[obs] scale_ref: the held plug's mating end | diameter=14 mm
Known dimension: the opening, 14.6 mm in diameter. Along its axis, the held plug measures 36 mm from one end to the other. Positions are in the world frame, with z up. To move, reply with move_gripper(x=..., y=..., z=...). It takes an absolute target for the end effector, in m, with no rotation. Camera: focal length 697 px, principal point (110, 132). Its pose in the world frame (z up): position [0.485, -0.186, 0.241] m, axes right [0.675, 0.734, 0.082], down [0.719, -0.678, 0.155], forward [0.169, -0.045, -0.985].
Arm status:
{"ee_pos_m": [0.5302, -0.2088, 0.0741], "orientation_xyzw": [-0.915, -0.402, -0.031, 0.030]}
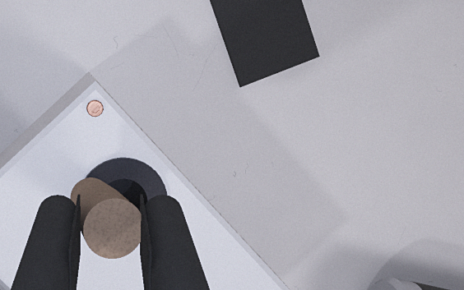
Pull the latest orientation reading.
[-0.915, -0.402, -0.031, 0.030]
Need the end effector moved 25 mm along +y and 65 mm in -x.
move_gripper(x=0.4652, y=-0.1838, z=0.0741)
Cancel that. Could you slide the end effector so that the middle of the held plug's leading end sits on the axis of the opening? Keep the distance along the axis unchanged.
move_gripper(x=0.5386, y=-0.2032, z=0.0741)
